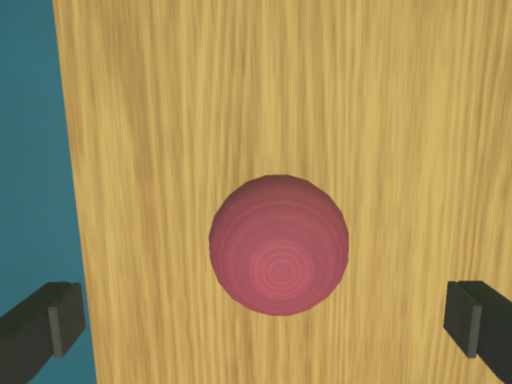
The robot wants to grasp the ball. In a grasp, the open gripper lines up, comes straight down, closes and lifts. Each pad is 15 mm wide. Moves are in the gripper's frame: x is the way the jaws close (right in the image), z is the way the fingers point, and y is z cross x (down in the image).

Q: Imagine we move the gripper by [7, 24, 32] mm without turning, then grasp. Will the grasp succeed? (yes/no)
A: no

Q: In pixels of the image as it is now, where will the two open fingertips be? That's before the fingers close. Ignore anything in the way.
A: [144, 320] and [418, 319]

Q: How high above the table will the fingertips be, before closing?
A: 34 mm
